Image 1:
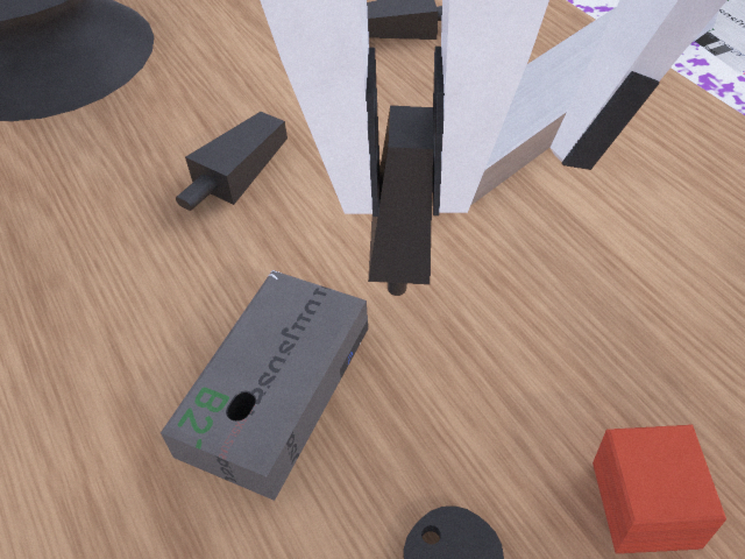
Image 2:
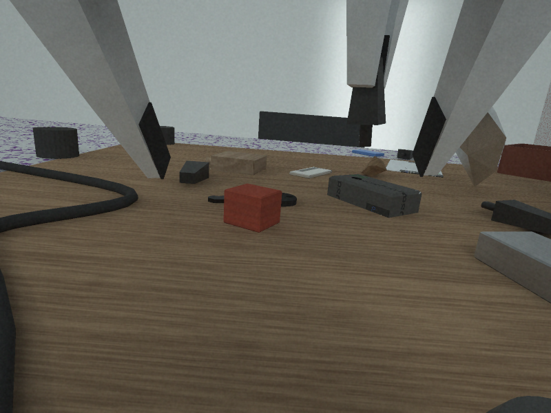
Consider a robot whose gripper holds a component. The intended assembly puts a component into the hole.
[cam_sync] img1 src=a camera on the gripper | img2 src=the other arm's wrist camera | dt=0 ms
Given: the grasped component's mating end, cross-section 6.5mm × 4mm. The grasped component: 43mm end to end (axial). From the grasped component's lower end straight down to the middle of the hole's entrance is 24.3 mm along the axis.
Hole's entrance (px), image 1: (241,405)
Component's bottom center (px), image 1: (396,283)
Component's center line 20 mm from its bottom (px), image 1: (402,220)
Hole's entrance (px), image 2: (356,178)
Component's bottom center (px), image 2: (364,146)
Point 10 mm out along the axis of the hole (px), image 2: (359,162)
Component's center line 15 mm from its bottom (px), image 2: (366,116)
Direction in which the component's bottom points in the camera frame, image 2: [0.02, 0.95, 0.30]
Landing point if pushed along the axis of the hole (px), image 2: (358,191)
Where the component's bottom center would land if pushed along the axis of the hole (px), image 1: (398,350)
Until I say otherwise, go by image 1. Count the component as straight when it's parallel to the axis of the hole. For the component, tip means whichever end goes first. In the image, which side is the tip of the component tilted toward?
Left
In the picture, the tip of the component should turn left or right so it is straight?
right
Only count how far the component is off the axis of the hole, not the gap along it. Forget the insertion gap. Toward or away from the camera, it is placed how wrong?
Too far away from the camera
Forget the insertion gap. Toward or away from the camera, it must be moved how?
Toward the camera
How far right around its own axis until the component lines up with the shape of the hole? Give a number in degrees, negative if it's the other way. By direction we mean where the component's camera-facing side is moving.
-21
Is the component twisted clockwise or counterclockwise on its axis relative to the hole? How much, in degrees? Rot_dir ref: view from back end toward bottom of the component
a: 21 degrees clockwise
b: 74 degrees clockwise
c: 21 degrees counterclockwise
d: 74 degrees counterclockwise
c
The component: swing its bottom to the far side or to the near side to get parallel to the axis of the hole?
Near side
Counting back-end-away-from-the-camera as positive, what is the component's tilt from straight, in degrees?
-4 degrees
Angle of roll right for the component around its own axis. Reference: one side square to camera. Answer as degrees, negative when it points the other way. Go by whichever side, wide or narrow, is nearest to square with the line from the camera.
3
